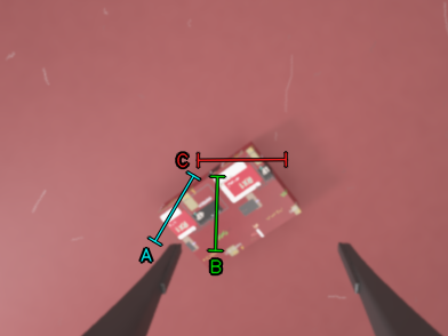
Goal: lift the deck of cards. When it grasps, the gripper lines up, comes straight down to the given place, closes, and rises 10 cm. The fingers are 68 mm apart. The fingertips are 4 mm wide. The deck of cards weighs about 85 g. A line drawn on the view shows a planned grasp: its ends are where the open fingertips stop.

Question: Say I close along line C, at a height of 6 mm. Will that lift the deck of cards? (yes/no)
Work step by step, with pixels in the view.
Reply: Open fingertips: (198, 160) and (285, 159)
Way in: clear.
The fingers overlap it by 12 mm from their tips.
They meet a corner or a slope.
That's too steep for friction to hold.
Answer: no
